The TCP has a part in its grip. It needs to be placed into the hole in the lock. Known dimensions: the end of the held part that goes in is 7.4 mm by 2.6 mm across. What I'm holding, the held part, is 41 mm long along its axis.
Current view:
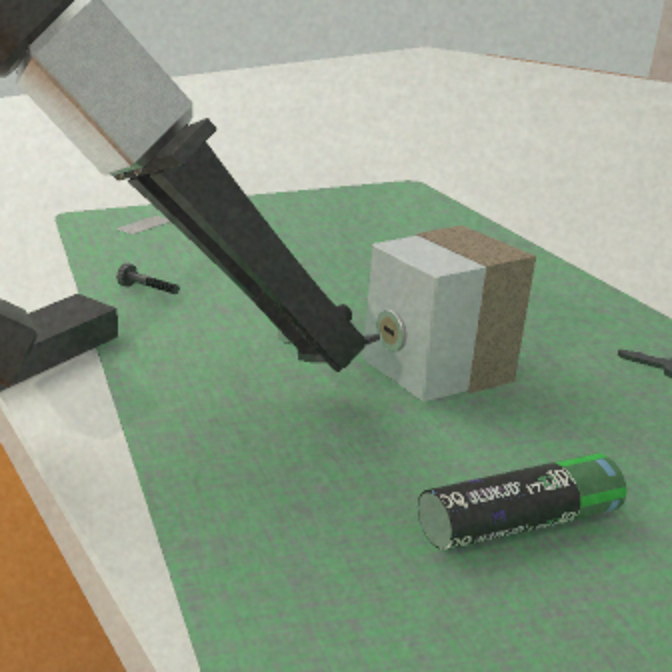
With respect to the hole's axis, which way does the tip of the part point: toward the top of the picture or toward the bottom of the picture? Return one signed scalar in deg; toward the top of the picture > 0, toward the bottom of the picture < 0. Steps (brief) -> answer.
Tip at [378, 337]
30 mm back along its center line: [326, 352]
If it were straight, that would be at [321, 349]
The difference has a component of 3.8 px toward the bottom of the picture
At about 2.24 px/mm, that's 3.8 / 2.24 = 1.7 mm
Its rear end leans asin(1.7 / 30) = 3° that way, so its tip points toward the top of the picture
Answer: +3
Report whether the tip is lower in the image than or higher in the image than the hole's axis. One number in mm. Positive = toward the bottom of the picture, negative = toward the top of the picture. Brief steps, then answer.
Tip at [378, 337], hole at [388, 330]
Gap along the axis ≈ 7.3 mm
Pushed straight in, it lands at [391, 334]
Its miss has a component of 3.9 px toward the bottom of the picture
Scale that way ≈ 2.17 px/mm
Offset = 3.9 / 2.17 = 1.8 mm
Answer: +1.8
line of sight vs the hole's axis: 56°
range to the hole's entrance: 42.0 cm
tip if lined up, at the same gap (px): [375, 333]
